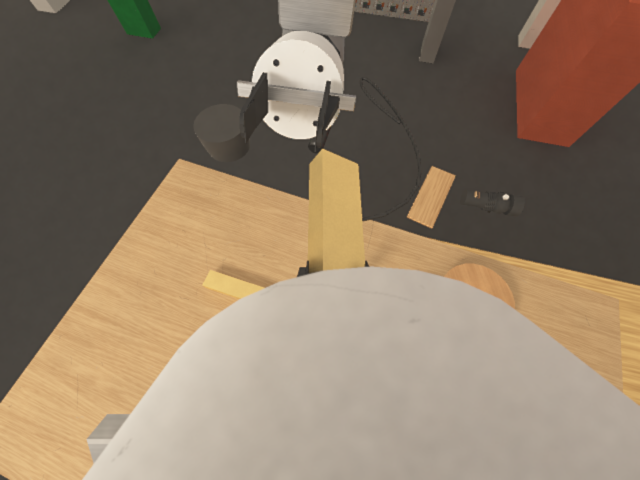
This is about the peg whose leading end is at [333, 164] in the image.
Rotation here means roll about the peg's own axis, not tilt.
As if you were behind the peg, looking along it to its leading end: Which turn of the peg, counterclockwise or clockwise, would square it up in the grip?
counterclockwise
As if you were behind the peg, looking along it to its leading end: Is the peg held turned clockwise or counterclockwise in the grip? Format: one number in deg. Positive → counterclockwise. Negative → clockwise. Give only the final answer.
-31
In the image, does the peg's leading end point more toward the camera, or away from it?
away
